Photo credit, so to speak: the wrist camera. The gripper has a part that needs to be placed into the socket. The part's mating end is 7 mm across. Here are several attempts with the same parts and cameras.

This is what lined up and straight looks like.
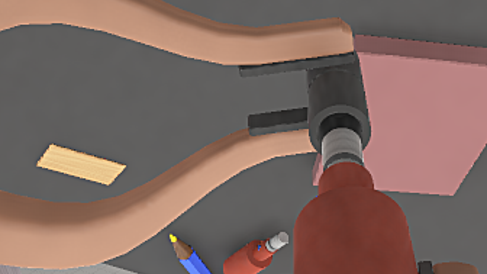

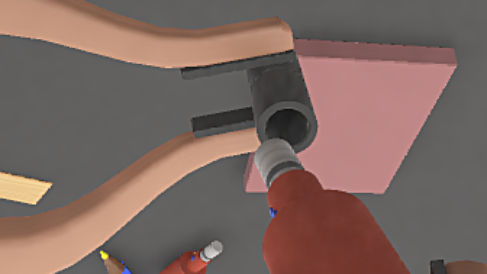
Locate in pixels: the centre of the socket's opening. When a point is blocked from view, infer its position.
[287, 128]

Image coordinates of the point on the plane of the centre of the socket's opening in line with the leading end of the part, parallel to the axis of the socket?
[268, 132]

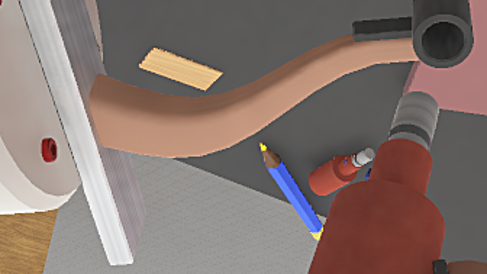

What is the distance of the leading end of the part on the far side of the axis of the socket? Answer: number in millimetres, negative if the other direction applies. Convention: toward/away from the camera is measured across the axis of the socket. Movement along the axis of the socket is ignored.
1.3

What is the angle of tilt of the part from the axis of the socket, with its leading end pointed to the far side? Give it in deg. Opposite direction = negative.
-7

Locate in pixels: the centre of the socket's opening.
[443, 41]

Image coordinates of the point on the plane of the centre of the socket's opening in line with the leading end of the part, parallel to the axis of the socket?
[418, 49]

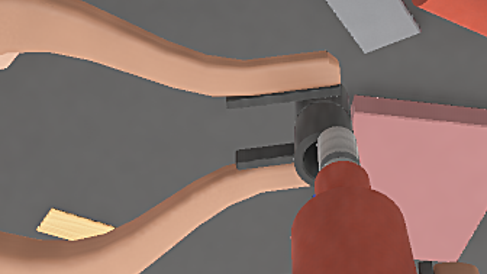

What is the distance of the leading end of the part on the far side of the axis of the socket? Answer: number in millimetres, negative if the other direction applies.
-3.5

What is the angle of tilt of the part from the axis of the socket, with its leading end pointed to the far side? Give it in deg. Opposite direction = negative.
-7

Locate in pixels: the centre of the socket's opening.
[325, 160]

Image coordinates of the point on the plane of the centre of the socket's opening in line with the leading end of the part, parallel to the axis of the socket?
[336, 141]
